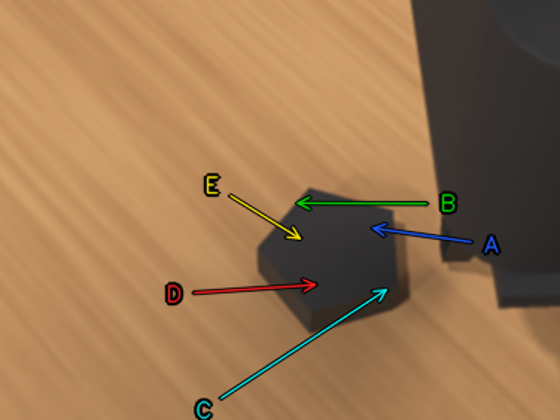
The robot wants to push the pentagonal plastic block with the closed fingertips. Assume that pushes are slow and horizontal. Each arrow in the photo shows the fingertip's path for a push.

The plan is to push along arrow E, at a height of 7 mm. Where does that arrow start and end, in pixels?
From [230, 195] to [299, 238]

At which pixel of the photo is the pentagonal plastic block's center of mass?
[332, 259]

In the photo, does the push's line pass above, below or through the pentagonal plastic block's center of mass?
Through it

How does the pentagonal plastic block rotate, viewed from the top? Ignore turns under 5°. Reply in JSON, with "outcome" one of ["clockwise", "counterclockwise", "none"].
{"outcome": "none"}
